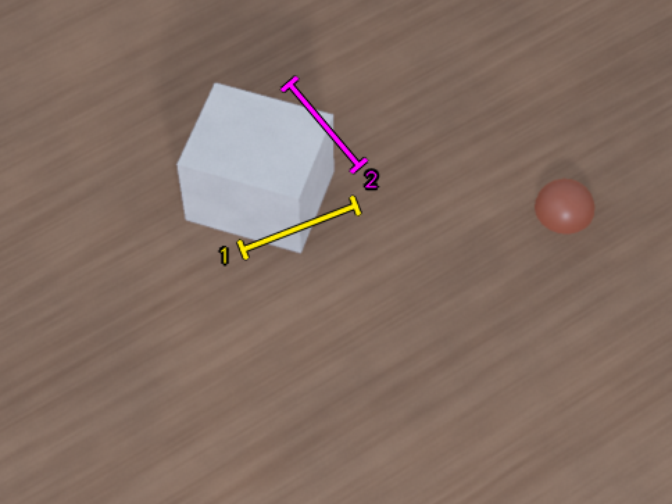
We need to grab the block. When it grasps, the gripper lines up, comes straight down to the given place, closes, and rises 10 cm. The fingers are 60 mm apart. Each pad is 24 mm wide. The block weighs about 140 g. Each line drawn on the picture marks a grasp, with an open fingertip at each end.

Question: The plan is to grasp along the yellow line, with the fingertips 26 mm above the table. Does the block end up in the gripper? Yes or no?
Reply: No
